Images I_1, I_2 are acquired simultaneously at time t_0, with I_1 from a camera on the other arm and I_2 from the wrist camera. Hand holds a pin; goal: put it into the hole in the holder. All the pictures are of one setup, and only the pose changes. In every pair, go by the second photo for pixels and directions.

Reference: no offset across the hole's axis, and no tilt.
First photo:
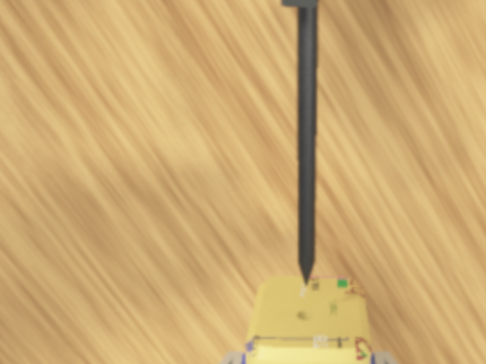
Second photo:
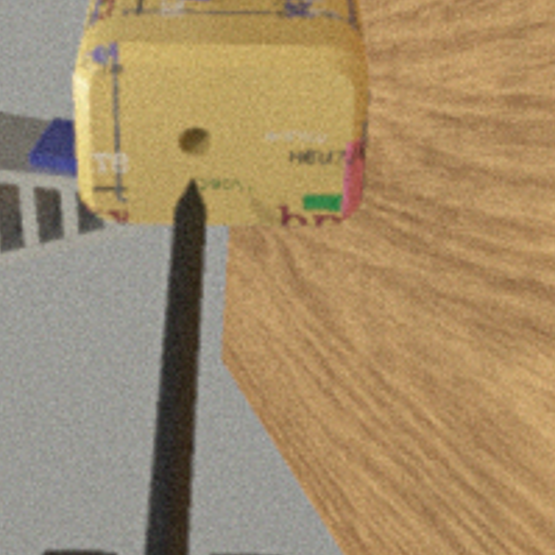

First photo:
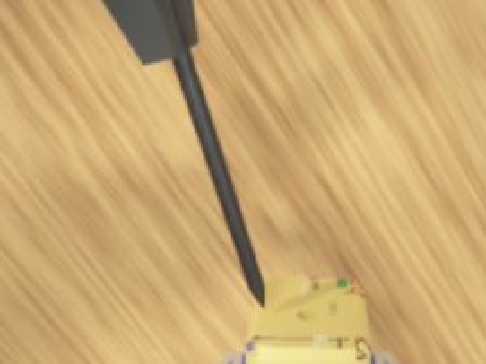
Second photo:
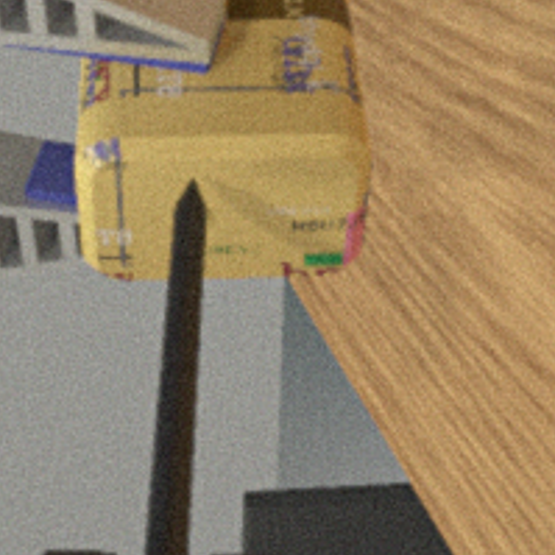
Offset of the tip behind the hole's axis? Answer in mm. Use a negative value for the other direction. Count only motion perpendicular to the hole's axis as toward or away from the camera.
-8.5
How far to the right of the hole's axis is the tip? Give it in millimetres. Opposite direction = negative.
-0.6
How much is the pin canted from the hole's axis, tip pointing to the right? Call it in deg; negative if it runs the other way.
3
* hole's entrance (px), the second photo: (199, 218)
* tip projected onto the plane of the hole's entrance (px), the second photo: (192, 166)

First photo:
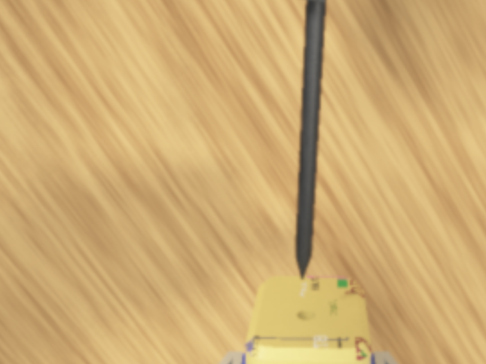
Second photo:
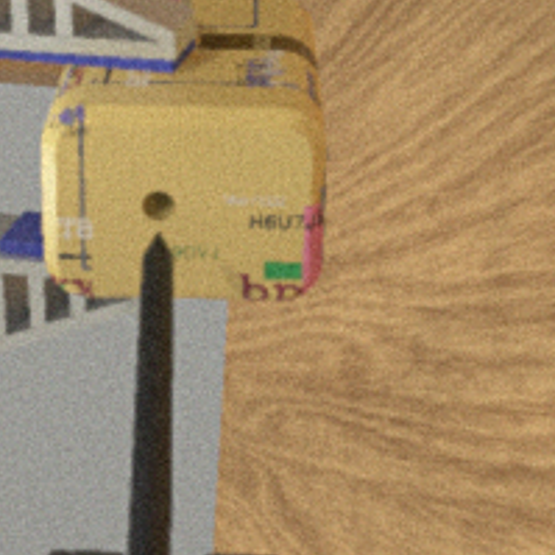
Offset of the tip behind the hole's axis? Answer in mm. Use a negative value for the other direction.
-0.9
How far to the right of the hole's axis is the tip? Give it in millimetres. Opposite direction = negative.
0.4
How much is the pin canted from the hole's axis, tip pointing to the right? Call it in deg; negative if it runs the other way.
-3
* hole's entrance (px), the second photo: (158, 206)
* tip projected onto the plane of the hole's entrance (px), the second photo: (163, 199)

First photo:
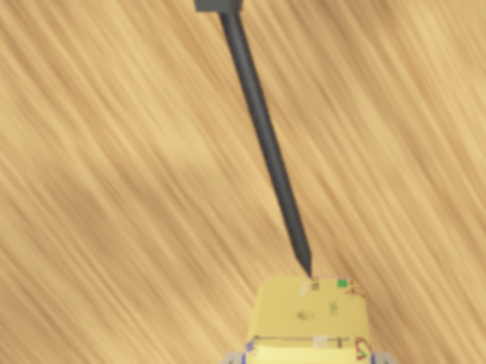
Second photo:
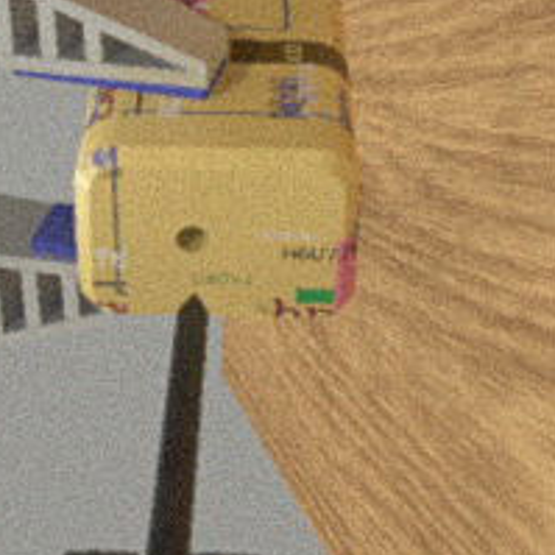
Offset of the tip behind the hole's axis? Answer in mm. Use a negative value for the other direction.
0.7
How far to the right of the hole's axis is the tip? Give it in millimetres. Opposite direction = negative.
0.7
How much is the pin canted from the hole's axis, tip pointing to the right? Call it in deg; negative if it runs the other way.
1
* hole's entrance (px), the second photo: (192, 239)
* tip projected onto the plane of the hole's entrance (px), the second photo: (197, 245)

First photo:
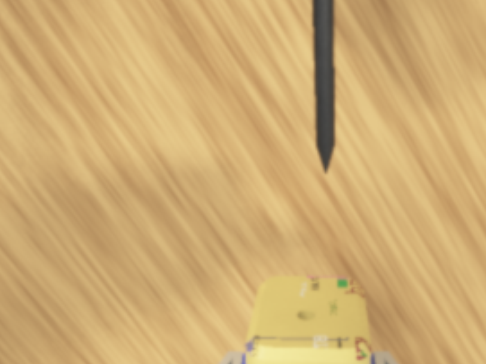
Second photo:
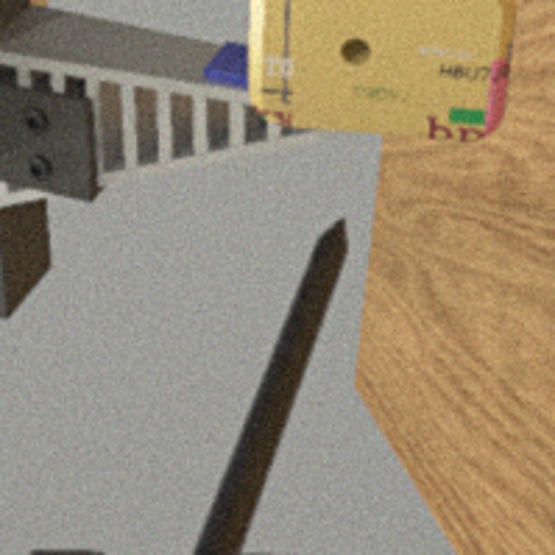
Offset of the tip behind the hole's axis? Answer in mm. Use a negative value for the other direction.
3.3
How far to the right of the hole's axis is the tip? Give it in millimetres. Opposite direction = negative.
0.8
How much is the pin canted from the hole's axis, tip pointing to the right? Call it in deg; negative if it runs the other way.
8
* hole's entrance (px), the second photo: (355, 51)
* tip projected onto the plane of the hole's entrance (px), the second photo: (359, 76)
